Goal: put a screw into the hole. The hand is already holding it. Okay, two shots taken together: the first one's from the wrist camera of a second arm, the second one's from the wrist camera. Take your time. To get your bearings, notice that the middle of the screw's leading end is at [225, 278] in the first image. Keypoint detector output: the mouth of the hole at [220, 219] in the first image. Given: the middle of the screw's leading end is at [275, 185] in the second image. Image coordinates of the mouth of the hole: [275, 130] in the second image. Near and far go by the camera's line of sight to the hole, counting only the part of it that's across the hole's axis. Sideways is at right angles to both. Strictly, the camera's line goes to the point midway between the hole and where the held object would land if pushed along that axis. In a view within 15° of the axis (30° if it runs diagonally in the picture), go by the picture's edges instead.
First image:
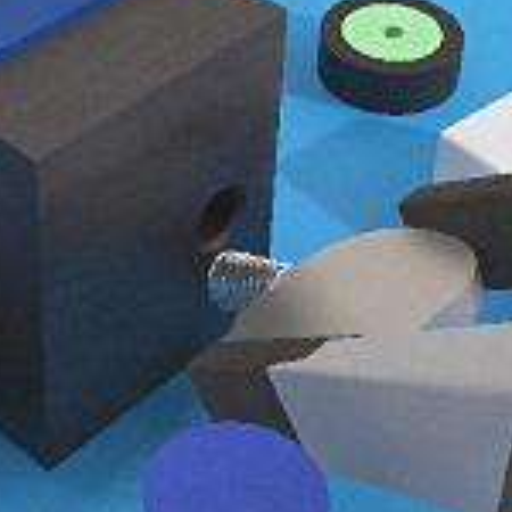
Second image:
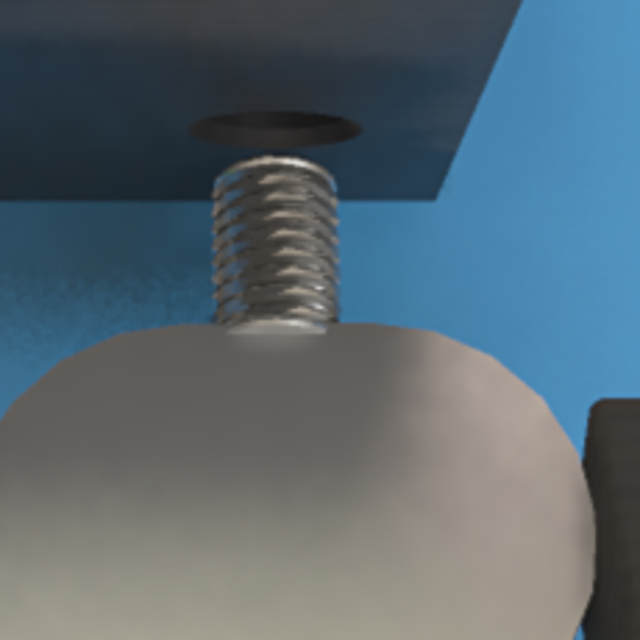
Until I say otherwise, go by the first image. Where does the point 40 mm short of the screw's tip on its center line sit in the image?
[414, 328]

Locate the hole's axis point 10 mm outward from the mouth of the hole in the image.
[266, 248]

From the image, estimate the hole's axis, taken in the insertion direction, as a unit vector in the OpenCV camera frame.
[-0.71, -0.41, 0.58]

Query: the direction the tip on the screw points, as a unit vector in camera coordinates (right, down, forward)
[-0.66, -0.09, 0.74]

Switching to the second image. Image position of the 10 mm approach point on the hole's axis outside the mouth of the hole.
[275, 267]

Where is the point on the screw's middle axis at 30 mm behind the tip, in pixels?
[278, 554]

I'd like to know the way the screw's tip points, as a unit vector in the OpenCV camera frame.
[-0.01, -0.80, 0.60]

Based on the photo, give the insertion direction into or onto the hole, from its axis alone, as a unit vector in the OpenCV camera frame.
[0.00, -0.96, 0.27]

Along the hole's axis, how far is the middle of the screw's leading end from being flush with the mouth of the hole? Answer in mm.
1.8 mm

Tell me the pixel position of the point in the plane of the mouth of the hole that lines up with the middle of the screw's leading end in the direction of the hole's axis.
[275, 163]

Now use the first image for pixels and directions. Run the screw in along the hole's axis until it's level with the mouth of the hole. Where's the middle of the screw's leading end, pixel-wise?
[217, 273]

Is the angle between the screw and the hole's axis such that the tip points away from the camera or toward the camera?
away

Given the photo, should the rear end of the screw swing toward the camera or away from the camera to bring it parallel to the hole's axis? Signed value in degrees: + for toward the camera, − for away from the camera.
-16

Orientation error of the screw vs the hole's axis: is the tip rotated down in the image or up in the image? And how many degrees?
down, 14 degrees

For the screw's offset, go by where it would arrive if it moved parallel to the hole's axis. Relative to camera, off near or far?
Far

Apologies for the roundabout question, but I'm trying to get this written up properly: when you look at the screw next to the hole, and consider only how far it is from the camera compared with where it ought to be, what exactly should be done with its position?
Move it closer to the camera
